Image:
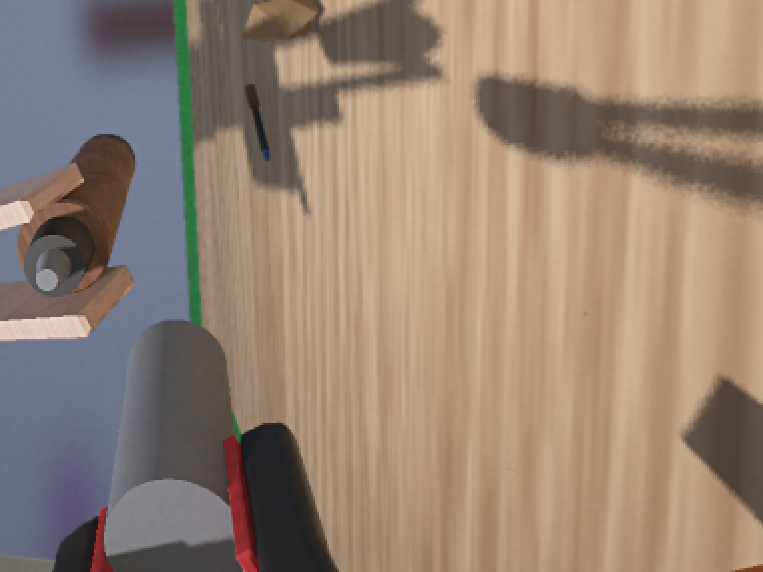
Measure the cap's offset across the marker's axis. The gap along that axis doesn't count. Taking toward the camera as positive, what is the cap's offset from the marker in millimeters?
-8.5 mm

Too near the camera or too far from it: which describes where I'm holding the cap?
Too far from it.

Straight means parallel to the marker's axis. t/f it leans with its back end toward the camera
false

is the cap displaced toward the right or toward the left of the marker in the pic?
toward the right

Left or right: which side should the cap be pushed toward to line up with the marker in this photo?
left

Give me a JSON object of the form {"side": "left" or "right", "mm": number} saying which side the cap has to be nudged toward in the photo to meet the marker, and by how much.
{"side": "left", "mm": 26.8}
